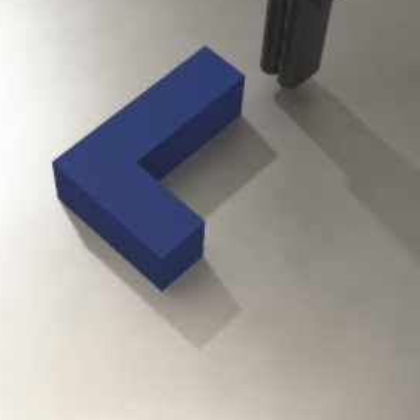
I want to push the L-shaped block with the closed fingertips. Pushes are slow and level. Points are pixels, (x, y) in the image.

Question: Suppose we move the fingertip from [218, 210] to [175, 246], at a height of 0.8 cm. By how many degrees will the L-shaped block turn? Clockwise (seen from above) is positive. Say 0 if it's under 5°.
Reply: 20
